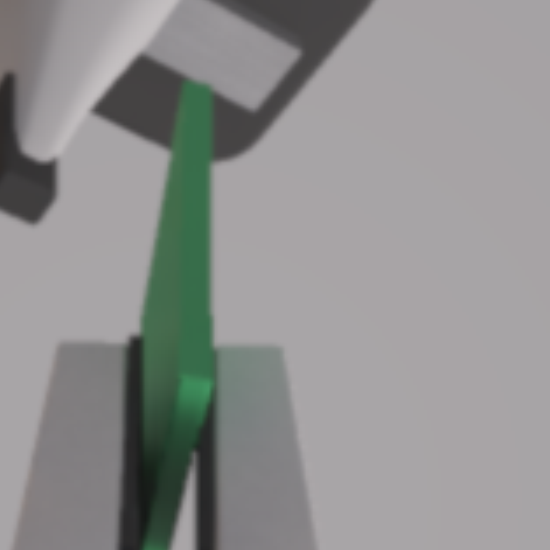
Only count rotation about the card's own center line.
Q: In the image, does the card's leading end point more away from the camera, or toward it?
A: away
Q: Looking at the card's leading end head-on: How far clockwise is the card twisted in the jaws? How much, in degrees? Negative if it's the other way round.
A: -8
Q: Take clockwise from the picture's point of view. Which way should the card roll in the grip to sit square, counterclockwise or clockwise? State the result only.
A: counterclockwise
